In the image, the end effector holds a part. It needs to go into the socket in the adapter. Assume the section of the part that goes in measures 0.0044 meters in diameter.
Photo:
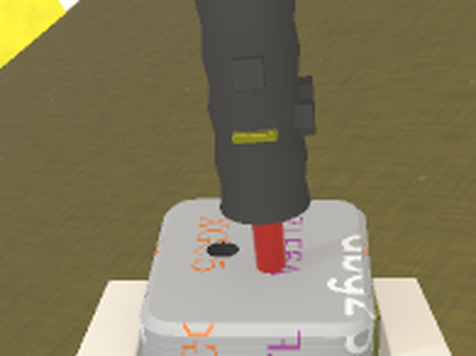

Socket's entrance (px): (222, 249)
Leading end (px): (271, 265)
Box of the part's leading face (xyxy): [255, 258, 286, 273]
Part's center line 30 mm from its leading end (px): (251, 58)
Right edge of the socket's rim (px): (238, 249)
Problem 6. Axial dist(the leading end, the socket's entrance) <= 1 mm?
Yes
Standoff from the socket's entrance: 0.3 mm
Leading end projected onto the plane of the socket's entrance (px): (271, 267)
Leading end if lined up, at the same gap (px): (222, 247)
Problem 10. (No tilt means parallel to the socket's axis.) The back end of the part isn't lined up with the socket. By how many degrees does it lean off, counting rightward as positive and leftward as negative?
-4°
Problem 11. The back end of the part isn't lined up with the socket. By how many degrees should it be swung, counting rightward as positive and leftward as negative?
+4°
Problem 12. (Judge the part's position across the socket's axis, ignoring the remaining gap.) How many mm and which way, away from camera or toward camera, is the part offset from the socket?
5.6 mm toward the camera.
